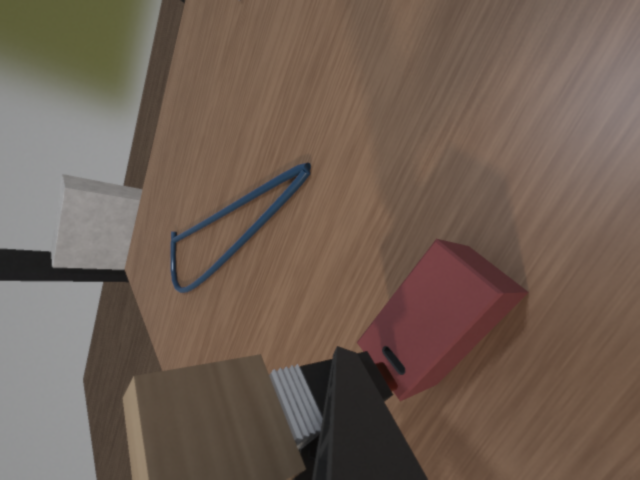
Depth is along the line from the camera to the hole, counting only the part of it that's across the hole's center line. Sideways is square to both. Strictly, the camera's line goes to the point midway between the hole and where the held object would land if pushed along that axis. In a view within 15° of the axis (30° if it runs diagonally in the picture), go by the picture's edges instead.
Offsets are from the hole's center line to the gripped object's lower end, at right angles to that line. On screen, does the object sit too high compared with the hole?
No
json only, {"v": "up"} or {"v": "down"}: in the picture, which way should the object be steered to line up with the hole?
{"v": "up"}
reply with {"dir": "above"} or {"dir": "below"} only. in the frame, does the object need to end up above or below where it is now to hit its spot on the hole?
{"dir": "above"}
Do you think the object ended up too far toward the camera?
No
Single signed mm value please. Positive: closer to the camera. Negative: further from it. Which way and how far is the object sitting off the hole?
-2.6
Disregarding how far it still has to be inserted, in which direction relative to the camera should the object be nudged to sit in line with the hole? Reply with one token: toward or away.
toward
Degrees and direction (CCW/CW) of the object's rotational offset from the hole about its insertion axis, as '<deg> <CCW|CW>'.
7.5 CW
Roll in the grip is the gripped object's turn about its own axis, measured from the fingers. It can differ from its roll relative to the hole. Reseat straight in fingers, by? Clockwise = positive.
-20.1°
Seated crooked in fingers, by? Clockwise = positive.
+20.1°
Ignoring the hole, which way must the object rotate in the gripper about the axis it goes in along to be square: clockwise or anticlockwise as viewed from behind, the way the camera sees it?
anticlockwise
